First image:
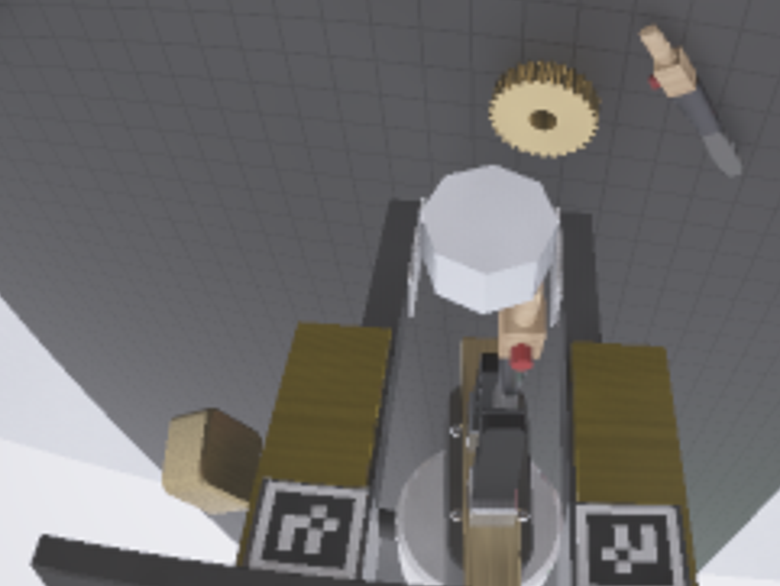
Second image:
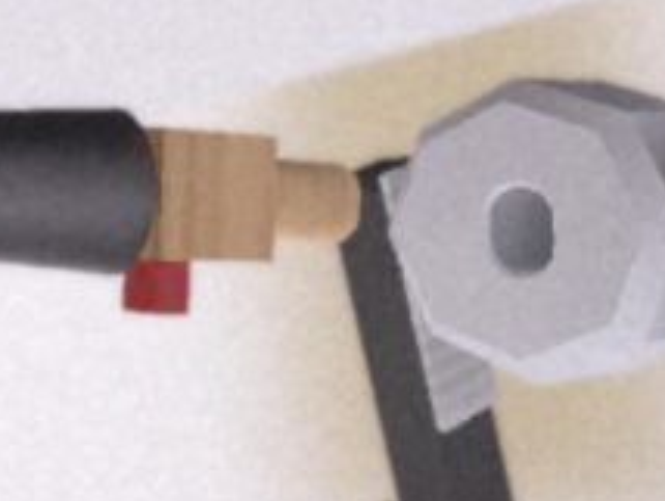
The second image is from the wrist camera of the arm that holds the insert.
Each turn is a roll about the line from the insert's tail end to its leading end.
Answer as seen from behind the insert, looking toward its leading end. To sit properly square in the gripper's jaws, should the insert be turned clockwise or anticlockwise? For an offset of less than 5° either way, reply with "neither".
neither

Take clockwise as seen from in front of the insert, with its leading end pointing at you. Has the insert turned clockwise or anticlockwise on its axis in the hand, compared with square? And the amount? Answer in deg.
0°

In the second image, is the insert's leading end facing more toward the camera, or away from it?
Away

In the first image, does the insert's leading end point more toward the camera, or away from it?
Toward

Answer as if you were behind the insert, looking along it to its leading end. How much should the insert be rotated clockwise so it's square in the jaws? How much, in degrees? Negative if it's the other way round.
0

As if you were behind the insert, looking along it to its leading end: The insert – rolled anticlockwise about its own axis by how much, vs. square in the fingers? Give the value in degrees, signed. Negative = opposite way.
0
